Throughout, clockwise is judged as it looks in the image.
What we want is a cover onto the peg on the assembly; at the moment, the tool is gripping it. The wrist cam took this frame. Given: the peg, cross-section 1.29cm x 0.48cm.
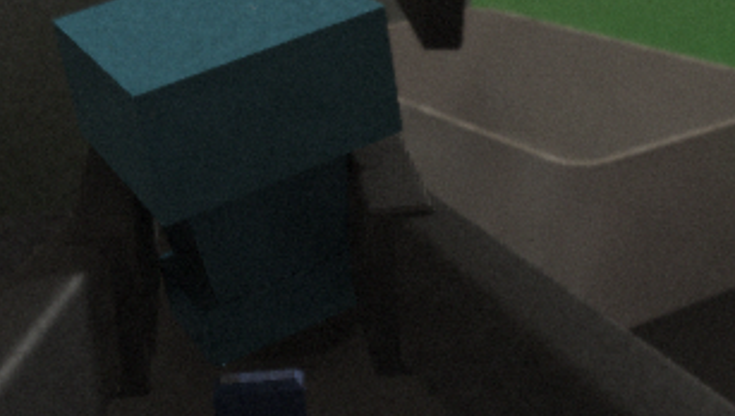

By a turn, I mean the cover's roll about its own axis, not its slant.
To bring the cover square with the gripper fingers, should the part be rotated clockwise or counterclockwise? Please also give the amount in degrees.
23 deg clockwise
